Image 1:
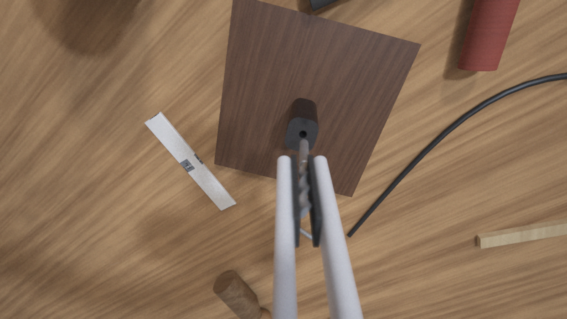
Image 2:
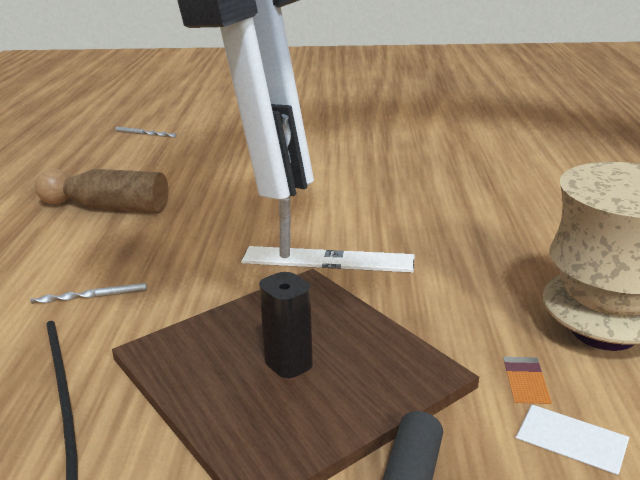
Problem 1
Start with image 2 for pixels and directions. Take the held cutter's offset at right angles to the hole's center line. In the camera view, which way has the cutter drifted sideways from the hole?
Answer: To the right

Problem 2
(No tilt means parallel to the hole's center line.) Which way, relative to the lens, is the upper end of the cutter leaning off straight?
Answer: Toward the lens

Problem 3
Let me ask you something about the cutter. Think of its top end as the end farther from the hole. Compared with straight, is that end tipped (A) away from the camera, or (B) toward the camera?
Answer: B

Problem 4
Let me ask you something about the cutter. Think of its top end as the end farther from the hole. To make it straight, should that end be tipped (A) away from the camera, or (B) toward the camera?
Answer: A

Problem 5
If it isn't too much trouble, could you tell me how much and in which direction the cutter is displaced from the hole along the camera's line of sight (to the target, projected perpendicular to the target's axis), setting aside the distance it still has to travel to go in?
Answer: 2 mm toward the camera

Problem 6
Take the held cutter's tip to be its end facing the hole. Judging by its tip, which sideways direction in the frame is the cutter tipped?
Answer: Left
